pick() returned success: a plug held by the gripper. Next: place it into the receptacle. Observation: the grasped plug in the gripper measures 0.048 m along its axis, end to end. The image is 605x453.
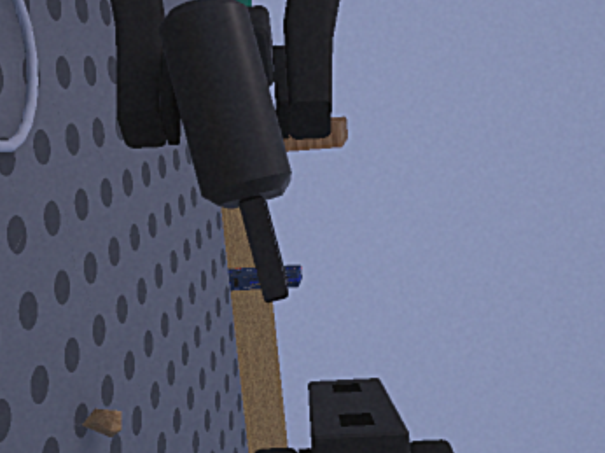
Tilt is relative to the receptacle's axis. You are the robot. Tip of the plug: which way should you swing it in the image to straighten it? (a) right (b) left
b

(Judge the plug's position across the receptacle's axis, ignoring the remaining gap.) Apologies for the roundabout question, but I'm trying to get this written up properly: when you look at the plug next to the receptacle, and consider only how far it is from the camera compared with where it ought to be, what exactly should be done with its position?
Move it closer to the camera

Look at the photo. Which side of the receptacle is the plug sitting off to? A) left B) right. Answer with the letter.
A

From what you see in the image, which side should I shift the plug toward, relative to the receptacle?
The right
